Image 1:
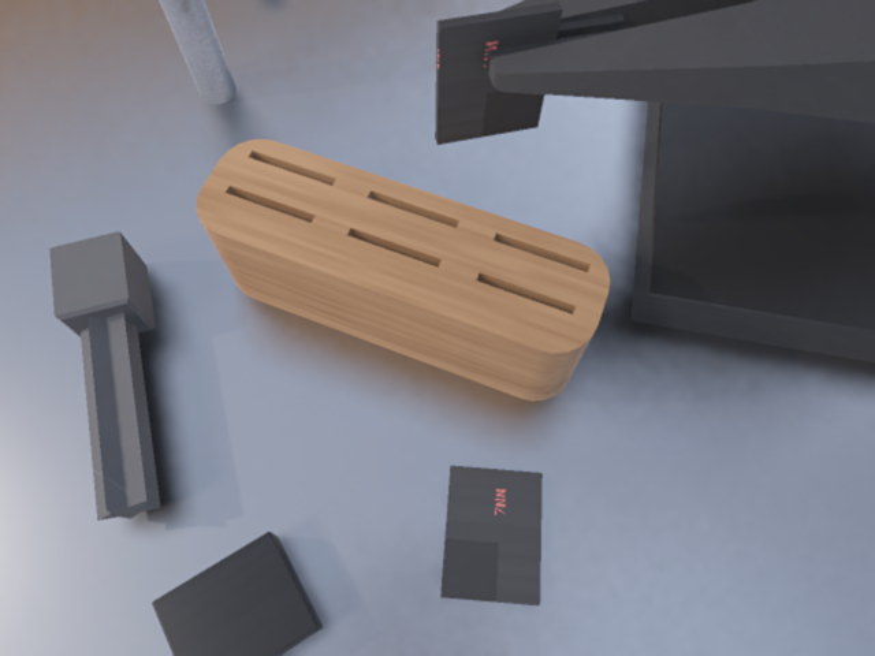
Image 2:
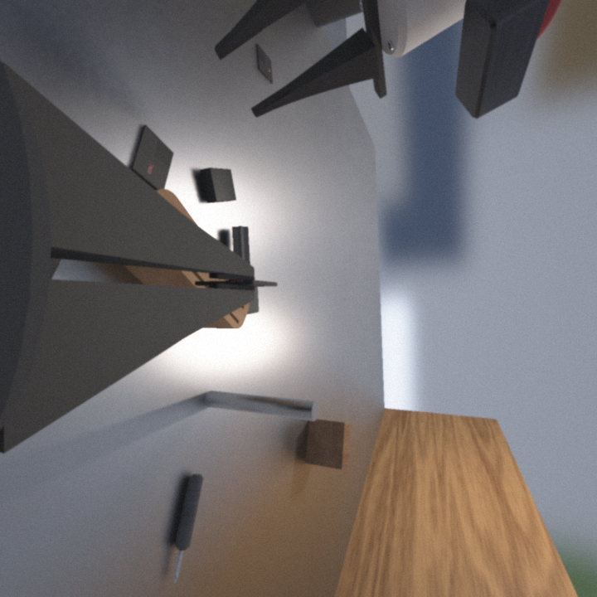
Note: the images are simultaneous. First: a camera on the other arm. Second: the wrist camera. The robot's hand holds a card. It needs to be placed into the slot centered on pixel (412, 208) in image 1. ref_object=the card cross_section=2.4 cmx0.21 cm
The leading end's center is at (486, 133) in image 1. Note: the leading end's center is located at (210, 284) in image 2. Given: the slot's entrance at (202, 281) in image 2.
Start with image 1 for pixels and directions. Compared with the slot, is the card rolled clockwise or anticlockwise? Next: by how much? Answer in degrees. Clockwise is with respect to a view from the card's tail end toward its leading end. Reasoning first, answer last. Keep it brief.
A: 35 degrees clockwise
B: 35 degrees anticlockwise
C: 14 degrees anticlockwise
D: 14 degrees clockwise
Across its leading end, its midline runs from (436, 142) to (536, 124)
Matched to the slot, that would run from (438, 118) to (536, 149)
So it's rolled about 35° anticlockwise
So: B
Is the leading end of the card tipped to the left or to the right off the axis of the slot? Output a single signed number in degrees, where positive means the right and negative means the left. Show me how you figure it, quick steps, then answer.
Leading end at (486, 133)
30 mm back along its center line: (499, 23)
If it were straight, that would be at (497, 26)
The difference has a component of 1.4 px to the right
At about 5.28 px/mm, that's 1.4 / 5.28 = 0.3 mm
Its tail end leans asin(0.3 / 30) = 1° that way, so its leading end points to the left
So: -1
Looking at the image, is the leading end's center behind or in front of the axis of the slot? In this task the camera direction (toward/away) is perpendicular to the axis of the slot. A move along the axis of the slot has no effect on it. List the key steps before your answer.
Image 1: leading end at (486, 133), slot at (412, 208)
Image 2: leading end at (210, 284), slot at (202, 281)
Let g be the gap along the axis, d the offset away from image 1's camera, and s the offset to the right in image 1
s ≈ 17.2 mm
In image 1 it looks 16.3 mm out along the axis: 0.57 g + 0.82 d - 0.07 s = 16.3
In image 2 it looks 3.7 mm out along the axis: 0.79 g - 0.21 d - 0.58 s = 3.7
Solving: g = 19.4 mm, d = 7.9 mm
So: Behind
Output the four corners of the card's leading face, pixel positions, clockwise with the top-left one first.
(435, 138), (535, 121), (537, 128), (437, 145)
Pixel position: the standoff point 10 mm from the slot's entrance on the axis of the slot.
(411, 184)
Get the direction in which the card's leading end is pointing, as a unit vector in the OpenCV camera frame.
[-0.02, 0.44, 0.90]
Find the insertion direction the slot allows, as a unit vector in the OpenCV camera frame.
[-0.01, 0.42, 0.91]
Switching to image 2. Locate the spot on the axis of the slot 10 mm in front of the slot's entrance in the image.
(217, 281)
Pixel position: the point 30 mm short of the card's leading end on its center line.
(262, 283)
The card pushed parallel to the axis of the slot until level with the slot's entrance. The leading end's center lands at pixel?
(180, 285)
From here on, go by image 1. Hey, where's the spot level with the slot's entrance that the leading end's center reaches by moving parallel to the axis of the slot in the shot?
(481, 185)
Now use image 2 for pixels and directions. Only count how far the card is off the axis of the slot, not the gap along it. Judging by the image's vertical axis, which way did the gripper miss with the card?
Down
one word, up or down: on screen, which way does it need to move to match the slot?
up
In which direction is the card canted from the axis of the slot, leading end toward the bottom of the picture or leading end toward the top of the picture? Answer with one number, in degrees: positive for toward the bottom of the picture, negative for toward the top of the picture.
-1
